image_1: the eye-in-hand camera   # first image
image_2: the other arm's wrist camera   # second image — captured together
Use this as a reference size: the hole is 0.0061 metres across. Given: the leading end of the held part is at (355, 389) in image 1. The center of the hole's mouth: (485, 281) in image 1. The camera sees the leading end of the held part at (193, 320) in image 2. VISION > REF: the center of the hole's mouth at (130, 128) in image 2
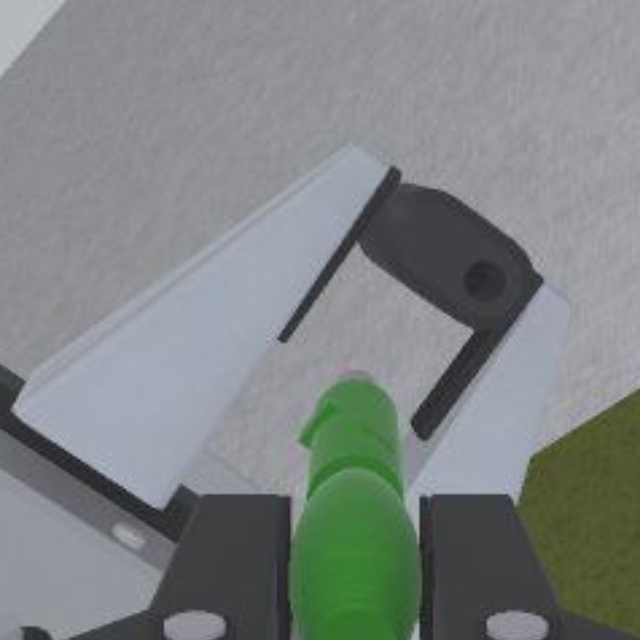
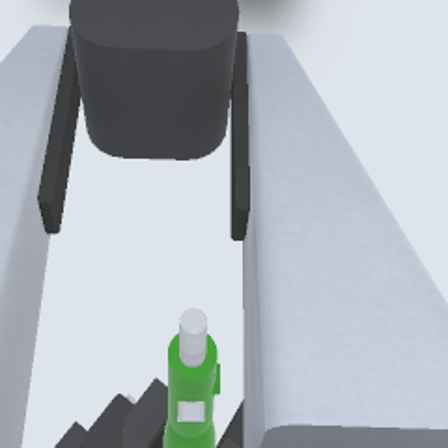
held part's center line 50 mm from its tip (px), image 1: (355, 533)
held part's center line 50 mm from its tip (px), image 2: (189, 429)
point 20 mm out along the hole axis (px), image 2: (134, 179)
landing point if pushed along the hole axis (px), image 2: (198, 251)
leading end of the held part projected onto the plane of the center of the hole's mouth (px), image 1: (329, 354)
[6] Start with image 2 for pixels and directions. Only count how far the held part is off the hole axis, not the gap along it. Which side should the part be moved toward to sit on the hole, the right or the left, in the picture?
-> left
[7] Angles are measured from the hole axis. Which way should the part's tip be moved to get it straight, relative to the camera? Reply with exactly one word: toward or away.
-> toward
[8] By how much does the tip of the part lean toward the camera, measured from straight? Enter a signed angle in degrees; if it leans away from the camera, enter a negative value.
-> -10°
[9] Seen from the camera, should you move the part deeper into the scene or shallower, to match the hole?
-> Deeper
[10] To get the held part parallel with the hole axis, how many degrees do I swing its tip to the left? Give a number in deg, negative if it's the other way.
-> 0
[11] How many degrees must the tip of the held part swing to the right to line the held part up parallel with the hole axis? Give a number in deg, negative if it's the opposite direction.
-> 0
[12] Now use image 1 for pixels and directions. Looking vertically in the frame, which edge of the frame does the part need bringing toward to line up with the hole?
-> The top edge
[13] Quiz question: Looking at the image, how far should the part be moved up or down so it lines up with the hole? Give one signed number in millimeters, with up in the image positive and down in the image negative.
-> +10.2 mm
